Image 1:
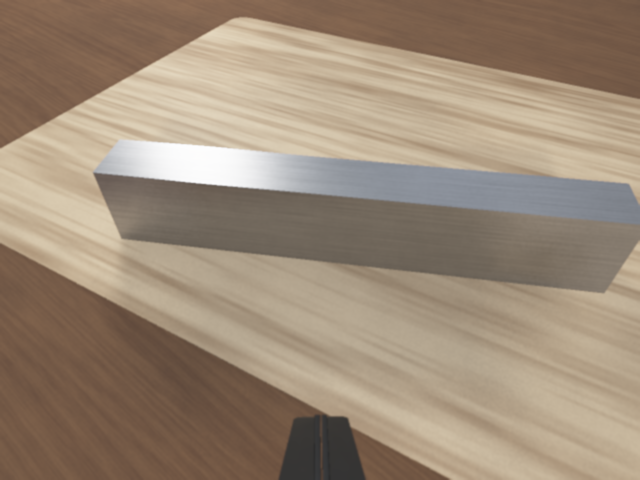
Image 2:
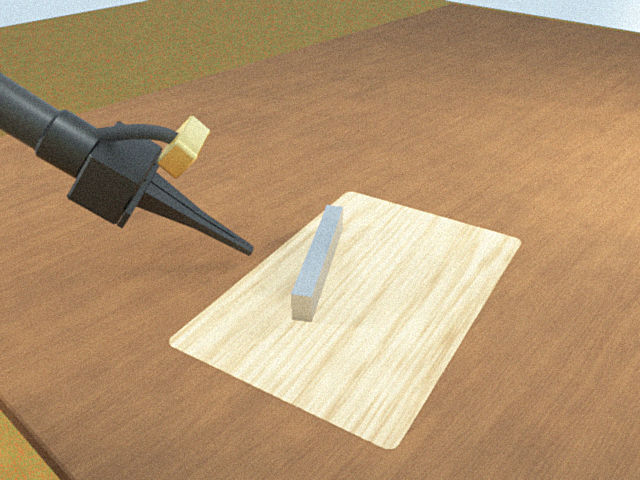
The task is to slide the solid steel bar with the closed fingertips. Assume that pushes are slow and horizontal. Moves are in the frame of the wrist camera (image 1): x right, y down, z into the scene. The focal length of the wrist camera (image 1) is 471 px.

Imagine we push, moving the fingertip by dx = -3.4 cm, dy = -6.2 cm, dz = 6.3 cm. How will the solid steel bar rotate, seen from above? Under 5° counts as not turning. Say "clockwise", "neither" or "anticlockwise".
clockwise

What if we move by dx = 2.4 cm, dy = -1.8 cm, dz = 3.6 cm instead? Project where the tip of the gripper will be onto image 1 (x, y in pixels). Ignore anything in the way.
(398, 319)

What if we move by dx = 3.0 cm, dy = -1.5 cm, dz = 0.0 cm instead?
(451, 361)

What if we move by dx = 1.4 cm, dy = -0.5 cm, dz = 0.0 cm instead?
(383, 405)

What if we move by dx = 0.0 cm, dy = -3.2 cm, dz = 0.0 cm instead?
(321, 284)
